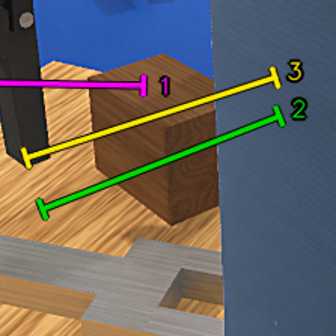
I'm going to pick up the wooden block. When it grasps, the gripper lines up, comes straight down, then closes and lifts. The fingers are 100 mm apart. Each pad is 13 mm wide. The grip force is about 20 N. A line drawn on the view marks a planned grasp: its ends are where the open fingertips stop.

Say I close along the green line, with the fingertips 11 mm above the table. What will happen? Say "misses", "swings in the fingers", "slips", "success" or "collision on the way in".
success
